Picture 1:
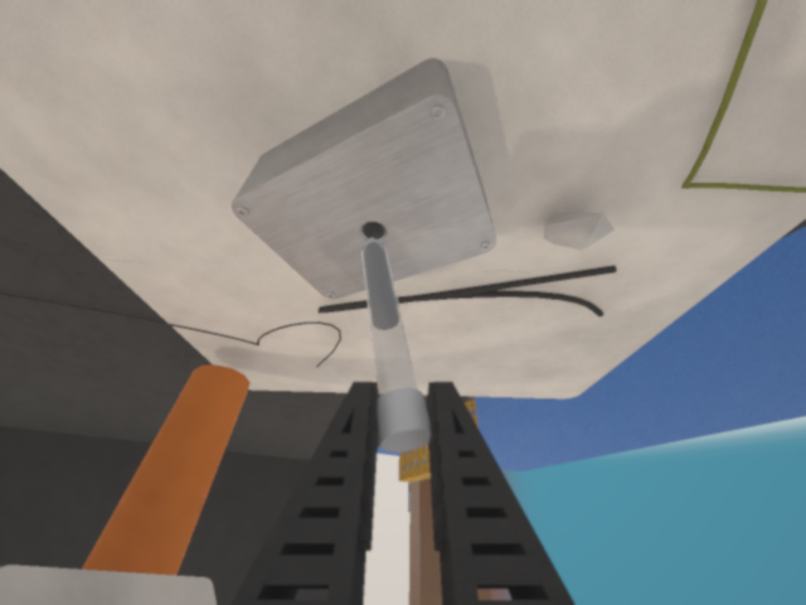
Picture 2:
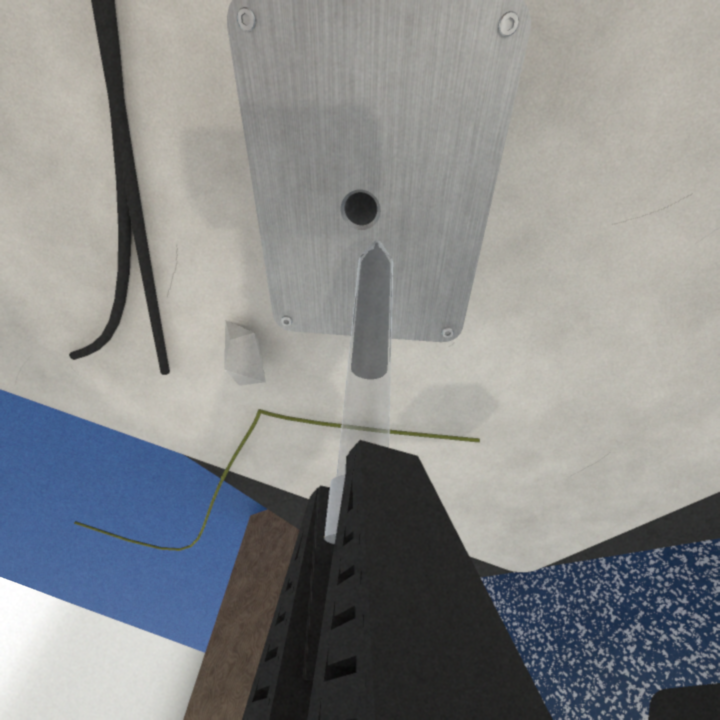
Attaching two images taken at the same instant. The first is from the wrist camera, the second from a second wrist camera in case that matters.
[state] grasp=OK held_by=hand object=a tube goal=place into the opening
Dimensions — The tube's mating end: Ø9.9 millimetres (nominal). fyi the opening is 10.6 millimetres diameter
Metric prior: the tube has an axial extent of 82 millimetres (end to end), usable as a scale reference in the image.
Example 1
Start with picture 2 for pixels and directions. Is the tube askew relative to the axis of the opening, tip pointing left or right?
left
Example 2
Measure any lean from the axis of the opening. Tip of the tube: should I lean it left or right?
Right.
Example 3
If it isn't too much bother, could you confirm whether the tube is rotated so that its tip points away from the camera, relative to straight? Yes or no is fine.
No
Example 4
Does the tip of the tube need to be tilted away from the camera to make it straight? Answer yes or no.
yes
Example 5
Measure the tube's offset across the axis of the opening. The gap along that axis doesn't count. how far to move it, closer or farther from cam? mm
closer, 3 mm
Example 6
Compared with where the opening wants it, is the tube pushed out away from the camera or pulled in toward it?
Pushed out
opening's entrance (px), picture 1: (373, 232)
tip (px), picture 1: (371, 240)
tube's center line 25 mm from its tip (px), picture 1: (378, 279)
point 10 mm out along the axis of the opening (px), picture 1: (371, 247)
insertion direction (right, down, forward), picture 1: [0.02, -0.79, 0.61]
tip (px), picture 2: (376, 243)
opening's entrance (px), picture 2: (360, 210)
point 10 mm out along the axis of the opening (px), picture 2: (357, 222)
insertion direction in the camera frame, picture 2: [0.10, -0.65, 0.75]
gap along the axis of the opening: 14 mm
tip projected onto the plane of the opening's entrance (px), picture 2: (380, 225)
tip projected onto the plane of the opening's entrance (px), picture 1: (374, 218)
